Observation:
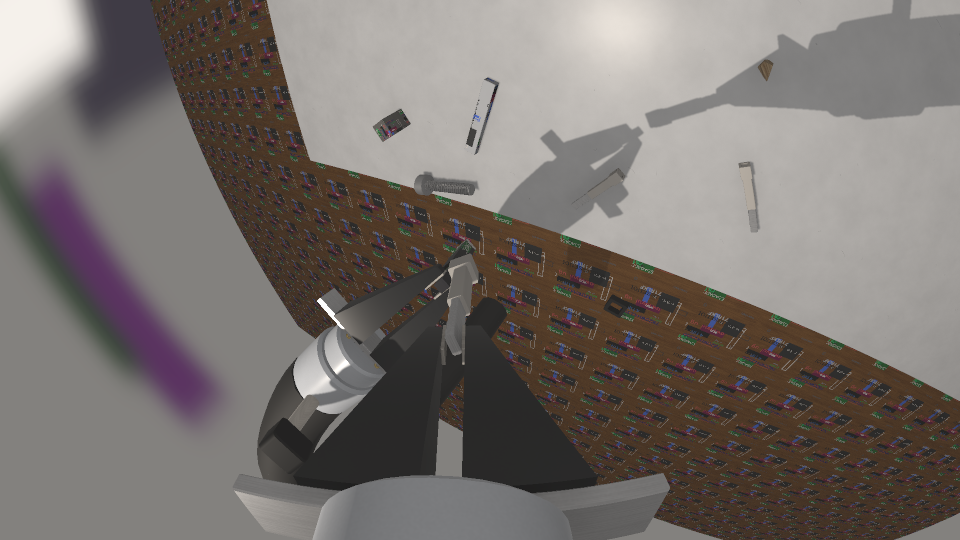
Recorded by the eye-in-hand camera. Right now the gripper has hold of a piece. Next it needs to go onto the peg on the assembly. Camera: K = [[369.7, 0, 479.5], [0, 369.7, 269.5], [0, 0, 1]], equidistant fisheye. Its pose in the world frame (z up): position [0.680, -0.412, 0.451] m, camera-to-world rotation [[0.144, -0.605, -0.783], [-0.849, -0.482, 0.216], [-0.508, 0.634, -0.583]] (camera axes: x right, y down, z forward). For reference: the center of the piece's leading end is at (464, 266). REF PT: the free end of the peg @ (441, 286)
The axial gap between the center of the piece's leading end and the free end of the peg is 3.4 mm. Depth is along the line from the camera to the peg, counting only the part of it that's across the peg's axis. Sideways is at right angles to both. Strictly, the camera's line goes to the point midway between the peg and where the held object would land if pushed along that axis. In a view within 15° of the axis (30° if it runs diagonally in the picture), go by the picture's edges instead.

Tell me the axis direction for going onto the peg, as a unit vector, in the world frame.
[-0.58, 0.25, -0.78]

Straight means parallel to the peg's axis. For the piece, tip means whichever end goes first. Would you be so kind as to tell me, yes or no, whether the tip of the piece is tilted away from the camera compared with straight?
No

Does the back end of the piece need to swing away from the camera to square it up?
No
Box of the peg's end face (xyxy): [433, 278, 450, 293]
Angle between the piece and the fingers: 2.7 degrees

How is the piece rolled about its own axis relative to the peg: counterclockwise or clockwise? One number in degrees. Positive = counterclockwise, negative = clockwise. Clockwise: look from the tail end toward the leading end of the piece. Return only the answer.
-20.8

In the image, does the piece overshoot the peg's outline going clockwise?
Yes.

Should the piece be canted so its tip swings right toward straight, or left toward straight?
Right

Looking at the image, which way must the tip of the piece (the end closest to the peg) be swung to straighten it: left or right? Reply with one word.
right
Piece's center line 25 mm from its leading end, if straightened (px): (458, 277)

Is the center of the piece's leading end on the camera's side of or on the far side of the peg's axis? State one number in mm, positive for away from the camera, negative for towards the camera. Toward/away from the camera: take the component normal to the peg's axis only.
-21.4

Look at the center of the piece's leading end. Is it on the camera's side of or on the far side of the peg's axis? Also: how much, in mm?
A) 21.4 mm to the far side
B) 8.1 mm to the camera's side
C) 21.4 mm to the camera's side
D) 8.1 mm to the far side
C

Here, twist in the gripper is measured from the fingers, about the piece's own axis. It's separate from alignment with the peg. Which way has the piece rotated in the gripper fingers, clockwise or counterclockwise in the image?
Counterclockwise

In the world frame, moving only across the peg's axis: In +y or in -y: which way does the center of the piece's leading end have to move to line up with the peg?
+y
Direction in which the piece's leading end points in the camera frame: [0.01, -0.35, 0.94]

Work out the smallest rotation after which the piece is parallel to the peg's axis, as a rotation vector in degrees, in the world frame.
[-5, 3, 5]
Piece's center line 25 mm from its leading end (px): (462, 281)
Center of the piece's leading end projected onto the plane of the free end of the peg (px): (465, 265)
